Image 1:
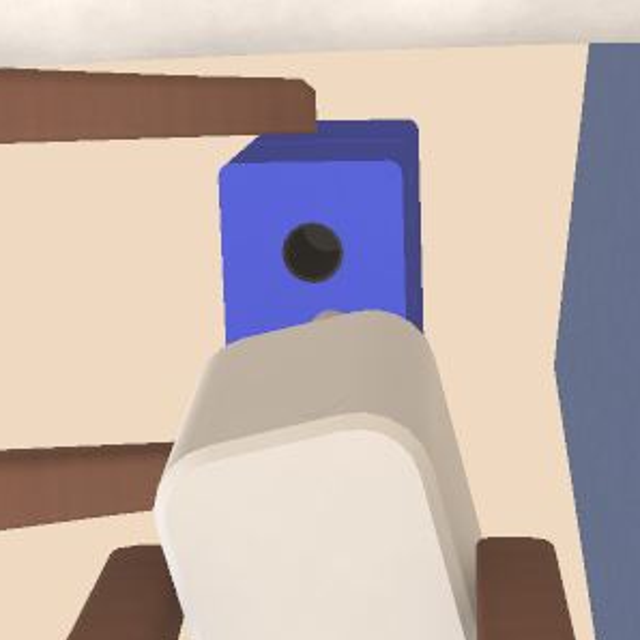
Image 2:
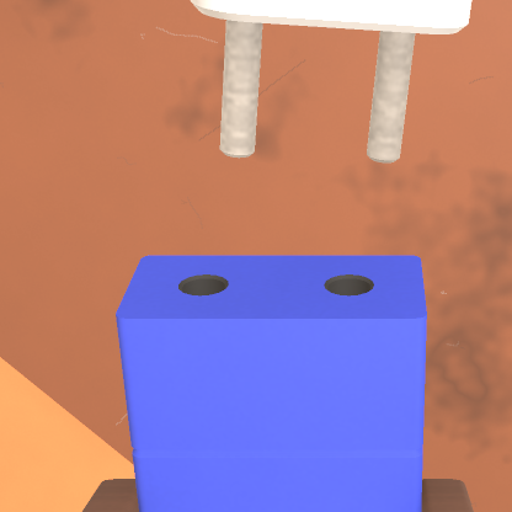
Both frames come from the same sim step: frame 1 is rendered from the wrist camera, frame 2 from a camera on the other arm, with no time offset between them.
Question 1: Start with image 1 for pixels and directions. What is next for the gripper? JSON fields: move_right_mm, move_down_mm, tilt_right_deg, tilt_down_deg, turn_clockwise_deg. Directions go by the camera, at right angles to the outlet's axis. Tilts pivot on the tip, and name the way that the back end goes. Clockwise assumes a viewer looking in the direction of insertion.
{"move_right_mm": -5.4, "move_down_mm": -4.6, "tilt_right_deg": -1, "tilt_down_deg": -6, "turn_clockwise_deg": 13}
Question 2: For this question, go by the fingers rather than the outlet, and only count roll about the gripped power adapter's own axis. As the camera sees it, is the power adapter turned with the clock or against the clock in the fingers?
against
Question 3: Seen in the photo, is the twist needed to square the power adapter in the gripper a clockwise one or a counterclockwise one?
It's a clockwise twist.
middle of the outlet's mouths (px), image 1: [315, 339]
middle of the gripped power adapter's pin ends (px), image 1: [356, 417]
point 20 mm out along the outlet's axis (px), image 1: [297, 383]
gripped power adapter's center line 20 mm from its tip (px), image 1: [346, 496]
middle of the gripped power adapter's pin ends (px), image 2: [311, 156]
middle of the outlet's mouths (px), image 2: [276, 284]
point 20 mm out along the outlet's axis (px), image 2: [270, 136]
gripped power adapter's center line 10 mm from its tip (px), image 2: [317, 78]
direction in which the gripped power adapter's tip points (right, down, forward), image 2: [-0.11, 0.89, 0.44]
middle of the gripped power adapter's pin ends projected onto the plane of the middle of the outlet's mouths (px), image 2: [313, 268]
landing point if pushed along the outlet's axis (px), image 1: [366, 381]
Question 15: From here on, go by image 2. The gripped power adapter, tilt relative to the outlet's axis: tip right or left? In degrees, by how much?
left, 6°
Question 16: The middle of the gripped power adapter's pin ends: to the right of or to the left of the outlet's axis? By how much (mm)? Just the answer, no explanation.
right, 5.0 mm
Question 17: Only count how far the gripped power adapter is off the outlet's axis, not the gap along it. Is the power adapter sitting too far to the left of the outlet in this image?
No
